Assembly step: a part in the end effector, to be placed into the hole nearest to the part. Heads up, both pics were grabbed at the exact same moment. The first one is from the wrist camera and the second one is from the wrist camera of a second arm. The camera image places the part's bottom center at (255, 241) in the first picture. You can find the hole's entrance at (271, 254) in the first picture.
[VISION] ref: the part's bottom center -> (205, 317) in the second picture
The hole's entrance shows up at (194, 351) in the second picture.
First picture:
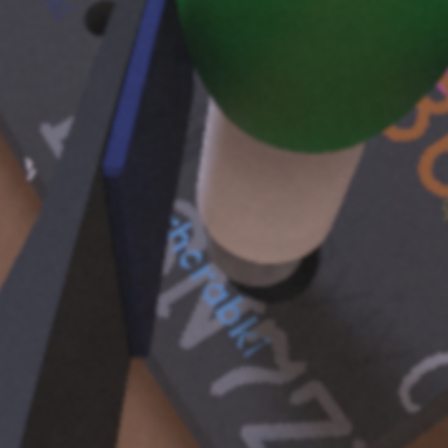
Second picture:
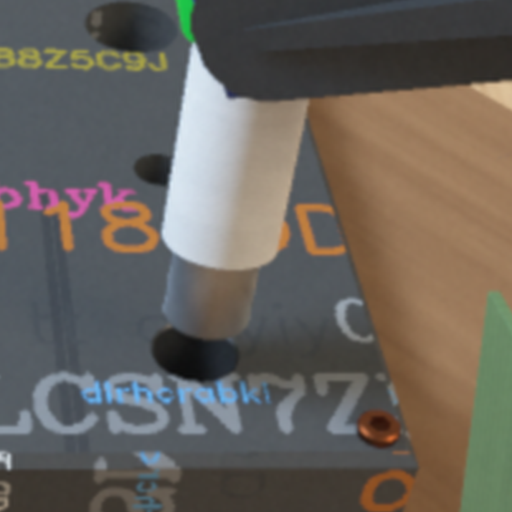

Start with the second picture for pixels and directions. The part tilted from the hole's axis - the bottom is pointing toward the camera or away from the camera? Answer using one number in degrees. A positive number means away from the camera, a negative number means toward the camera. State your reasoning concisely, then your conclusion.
Bottom at (205, 317)
30 mm back along its center line: (238, 137)
If it were straight, that would be at (237, 157)
The difference has a component of 22.7 px away from the camera
At about 4.27 px/mm, that's 22.7 / 4.27 = 5.3 mm
Its rear end leans asin(5.3 / 30) = 10° that way, so its bottom points toward the camera
So: -10

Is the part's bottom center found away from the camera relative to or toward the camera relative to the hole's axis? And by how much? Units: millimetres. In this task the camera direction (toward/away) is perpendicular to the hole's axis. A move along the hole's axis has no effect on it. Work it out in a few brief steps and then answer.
The second picture: bottom at (205, 317), hole at (194, 351)
The first picture: bottom at (255, 241), hole at (271, 254)
Let g be the gap along the axis, d the offset away from the second picture's camera, and s the offset to the right in the second picture
s ≈ 0.6 mm
In the second picture it looks 5.3 mm out along the axis: 0.73 g + 0.68 d = 5.3
In the first picture it looks -1.8 mm across the axis (right is positive): 0.98 d + 0.18 s = -1.8
Solving: g = 9.1 mm, d = -1.9 mm
So: toward, 1.9 mm

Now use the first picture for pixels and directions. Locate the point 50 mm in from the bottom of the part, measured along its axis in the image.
(313, 30)

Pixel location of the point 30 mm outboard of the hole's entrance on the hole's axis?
(258, 171)

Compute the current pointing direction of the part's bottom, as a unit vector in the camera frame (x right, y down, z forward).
[-0.15, 0.56, 0.82]

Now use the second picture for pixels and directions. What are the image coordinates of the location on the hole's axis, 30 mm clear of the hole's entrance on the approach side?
(224, 199)

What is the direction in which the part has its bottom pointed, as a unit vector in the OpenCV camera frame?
[-0.11, 0.83, 0.55]

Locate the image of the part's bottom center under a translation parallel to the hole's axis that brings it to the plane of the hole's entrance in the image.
(196, 360)

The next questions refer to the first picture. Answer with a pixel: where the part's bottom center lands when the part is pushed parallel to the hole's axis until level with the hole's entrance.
(259, 262)

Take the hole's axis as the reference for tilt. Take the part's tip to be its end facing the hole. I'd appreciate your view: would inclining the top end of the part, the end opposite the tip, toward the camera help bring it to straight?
Yes

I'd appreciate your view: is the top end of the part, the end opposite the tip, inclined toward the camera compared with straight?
No

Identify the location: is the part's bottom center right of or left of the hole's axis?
left

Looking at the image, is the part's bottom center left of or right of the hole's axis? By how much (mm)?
left, 1.8 mm
